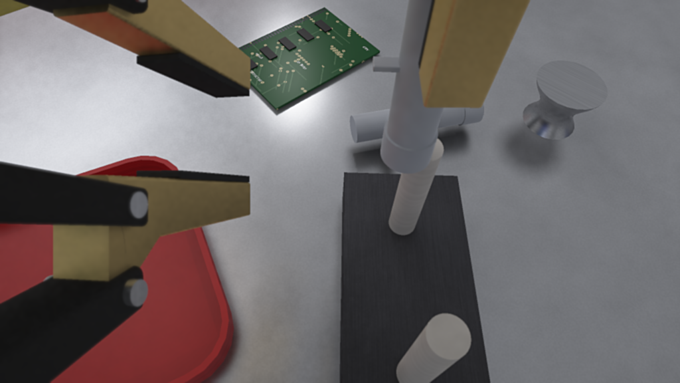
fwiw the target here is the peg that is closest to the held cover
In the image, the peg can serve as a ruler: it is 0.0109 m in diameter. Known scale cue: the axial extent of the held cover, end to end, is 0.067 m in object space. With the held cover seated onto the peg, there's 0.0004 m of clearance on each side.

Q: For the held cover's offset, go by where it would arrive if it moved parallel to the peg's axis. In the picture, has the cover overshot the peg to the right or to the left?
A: It has overshot to the left.
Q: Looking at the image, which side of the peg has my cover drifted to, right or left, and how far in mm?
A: Left, 5.6 mm
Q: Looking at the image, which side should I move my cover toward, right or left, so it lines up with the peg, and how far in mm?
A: Right, 5.6 mm
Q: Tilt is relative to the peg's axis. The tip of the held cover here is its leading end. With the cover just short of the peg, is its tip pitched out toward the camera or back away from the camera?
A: Out toward the camera
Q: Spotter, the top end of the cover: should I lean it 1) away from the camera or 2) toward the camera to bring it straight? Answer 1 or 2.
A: 2
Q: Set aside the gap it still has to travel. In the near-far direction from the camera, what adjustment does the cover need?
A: Move it farther from the camera.
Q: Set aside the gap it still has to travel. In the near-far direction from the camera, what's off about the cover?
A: It's too near the camera.
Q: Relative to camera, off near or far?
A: Near
